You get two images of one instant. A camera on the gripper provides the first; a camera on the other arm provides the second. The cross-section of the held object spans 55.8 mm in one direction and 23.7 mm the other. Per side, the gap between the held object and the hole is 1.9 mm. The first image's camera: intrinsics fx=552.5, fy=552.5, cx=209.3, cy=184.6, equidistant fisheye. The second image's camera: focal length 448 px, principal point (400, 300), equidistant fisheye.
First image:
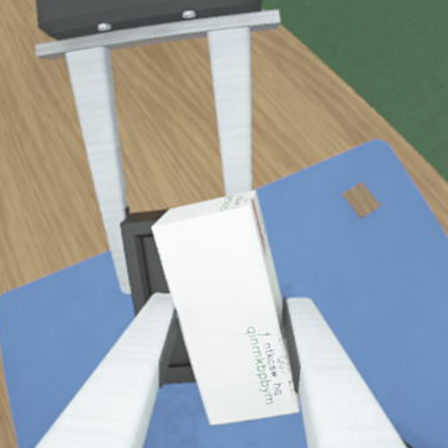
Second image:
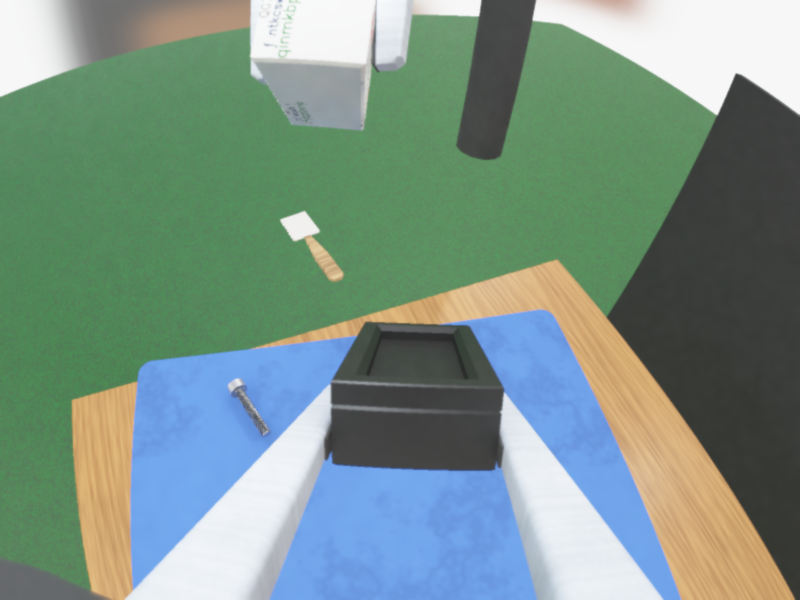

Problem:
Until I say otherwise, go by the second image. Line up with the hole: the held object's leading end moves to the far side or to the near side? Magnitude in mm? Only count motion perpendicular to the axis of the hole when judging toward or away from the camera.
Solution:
23.4 mm to the far side
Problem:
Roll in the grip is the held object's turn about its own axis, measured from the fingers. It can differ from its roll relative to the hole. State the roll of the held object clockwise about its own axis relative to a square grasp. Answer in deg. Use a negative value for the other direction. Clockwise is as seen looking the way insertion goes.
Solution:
-16
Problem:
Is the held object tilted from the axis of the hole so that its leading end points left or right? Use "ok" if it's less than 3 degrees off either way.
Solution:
left
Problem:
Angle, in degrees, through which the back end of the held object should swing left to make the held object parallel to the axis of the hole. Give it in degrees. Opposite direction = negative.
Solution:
4
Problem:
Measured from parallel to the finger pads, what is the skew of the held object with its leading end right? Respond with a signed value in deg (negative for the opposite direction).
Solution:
-5
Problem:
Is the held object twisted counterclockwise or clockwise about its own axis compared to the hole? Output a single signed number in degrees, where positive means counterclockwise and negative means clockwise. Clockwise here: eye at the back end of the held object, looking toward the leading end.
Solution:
7
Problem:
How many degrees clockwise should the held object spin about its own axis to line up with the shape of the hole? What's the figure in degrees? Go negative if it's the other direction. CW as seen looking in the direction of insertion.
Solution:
7
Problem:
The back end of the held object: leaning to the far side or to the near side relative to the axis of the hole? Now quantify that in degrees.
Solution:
1 degree to the far side
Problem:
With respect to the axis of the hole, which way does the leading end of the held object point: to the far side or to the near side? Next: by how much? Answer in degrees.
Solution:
1 degree to the near side
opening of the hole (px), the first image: (182, 305)
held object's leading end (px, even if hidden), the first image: (237, 295)
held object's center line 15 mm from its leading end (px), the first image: (231, 316)
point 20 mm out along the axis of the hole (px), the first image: (176, 323)
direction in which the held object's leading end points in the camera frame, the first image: [0.15, -0.17, 0.97]
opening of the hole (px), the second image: (417, 346)
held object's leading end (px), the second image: (318, 102)
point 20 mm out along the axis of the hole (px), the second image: (420, 284)
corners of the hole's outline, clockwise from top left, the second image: (381, 325), (453, 328), (471, 377), (364, 373)
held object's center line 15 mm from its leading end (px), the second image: (326, 51)
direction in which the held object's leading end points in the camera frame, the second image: [-0.11, 0.99, 0.13]
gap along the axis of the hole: 69.6 mm
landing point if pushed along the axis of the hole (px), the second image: (313, 366)
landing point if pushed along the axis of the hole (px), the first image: (242, 237)
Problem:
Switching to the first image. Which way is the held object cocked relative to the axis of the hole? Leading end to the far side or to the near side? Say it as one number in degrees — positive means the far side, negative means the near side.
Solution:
-3
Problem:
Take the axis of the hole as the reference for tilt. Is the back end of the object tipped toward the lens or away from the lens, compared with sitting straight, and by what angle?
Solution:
Away from the lens, 3°
